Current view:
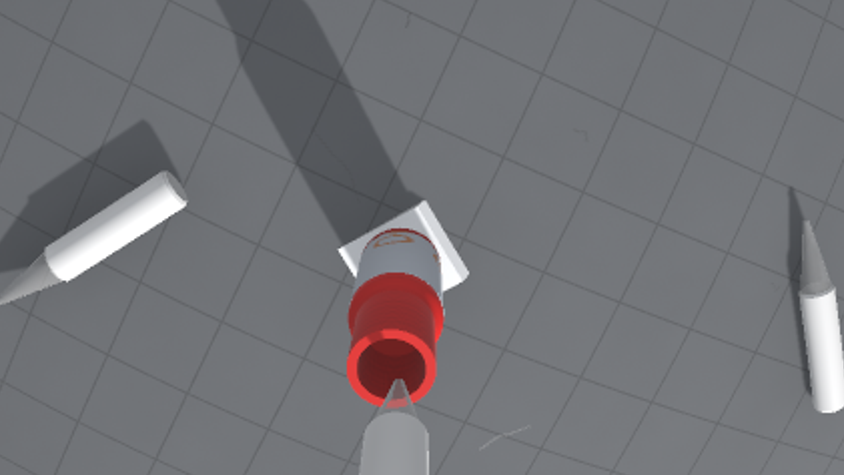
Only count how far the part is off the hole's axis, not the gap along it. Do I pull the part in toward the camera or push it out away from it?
Pull it in toward the camera, 1.9 mm.
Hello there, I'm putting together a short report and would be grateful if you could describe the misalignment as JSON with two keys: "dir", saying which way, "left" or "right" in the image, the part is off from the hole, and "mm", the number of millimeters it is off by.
{"dir": "right", "mm": 2.0}
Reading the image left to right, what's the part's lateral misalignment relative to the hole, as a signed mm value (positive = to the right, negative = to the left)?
+2.0 mm
